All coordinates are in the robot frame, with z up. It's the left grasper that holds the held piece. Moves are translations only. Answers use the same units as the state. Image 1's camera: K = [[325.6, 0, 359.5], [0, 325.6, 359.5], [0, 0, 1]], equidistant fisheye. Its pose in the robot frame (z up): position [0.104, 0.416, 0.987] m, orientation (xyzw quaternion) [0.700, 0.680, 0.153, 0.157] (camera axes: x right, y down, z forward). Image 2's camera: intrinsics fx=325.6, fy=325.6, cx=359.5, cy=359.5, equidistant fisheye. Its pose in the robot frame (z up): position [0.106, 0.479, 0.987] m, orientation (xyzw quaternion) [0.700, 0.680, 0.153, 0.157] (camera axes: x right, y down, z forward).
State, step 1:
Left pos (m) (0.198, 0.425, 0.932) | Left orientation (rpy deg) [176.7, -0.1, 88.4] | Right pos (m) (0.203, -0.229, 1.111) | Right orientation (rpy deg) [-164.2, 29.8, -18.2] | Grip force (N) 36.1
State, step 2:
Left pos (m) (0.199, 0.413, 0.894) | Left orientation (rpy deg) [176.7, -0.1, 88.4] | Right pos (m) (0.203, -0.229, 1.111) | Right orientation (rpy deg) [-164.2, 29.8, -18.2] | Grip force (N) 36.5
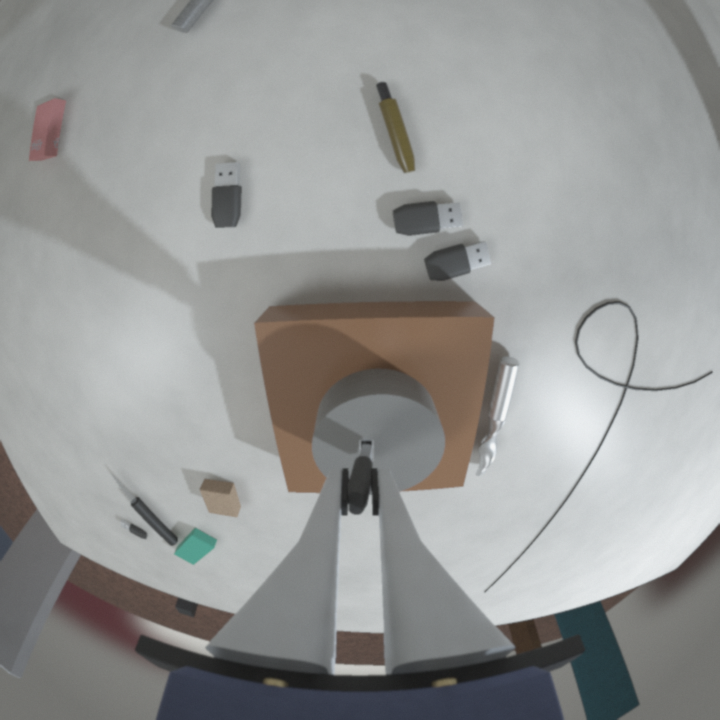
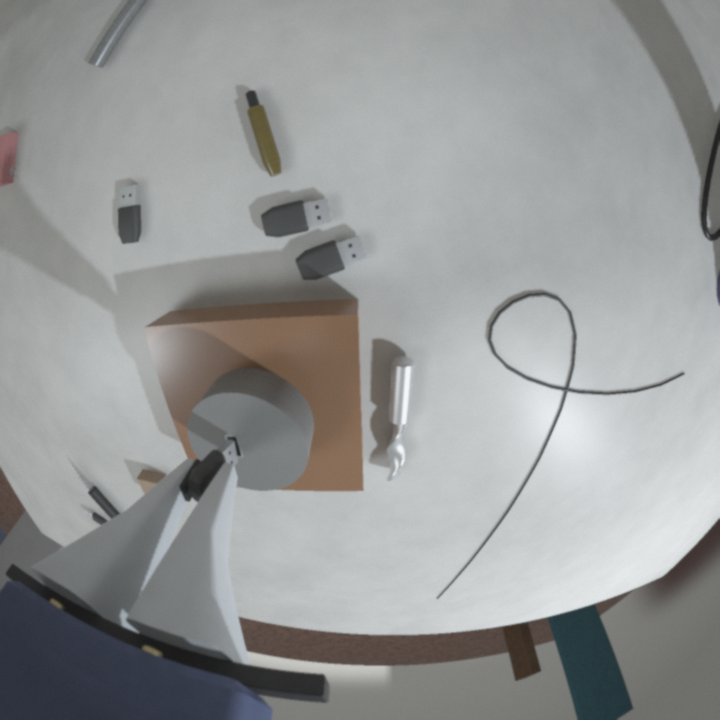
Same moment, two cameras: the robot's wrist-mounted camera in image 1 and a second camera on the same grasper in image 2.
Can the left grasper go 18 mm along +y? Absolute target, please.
(0.199, 0.431, 0.894)
